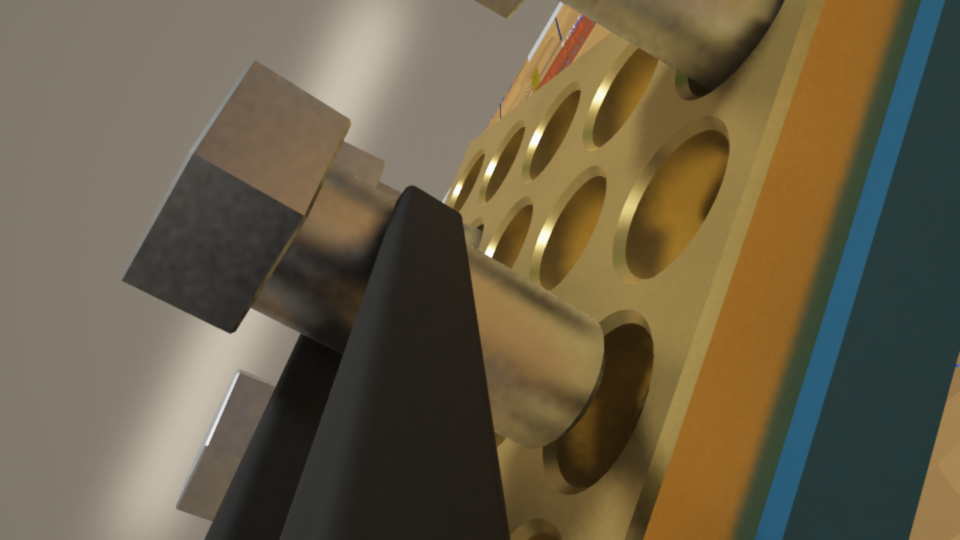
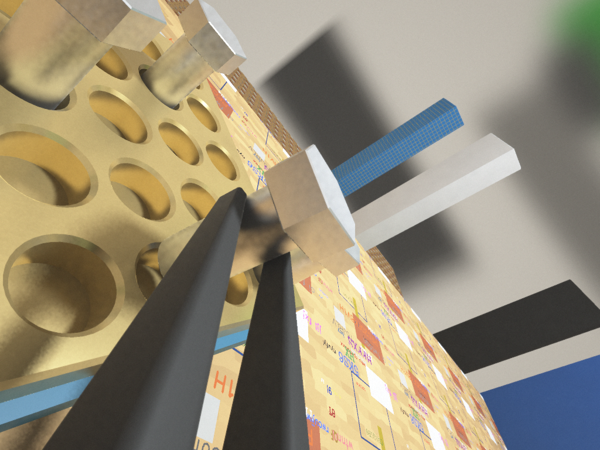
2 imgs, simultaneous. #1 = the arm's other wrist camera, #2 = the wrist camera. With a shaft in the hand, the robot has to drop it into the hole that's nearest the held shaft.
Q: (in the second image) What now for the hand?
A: Tilt the shaft's rear end 6° up in the image, pivoting on its tip. Shift the shaft 2.4 mm down in the image and 1.5 mm toward the camera. Then guide it straight in.
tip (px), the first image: (565, 385)
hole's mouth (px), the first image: (593, 398)
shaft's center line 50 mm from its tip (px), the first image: (289, 233)
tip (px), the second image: (178, 266)
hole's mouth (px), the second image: (172, 278)
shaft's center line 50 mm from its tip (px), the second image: (291, 212)
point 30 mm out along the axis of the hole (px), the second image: (230, 241)
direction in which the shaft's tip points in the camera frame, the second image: [-0.87, 0.40, 0.29]
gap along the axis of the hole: 4.1 mm
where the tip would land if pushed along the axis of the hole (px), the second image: (171, 271)
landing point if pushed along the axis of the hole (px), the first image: (586, 394)
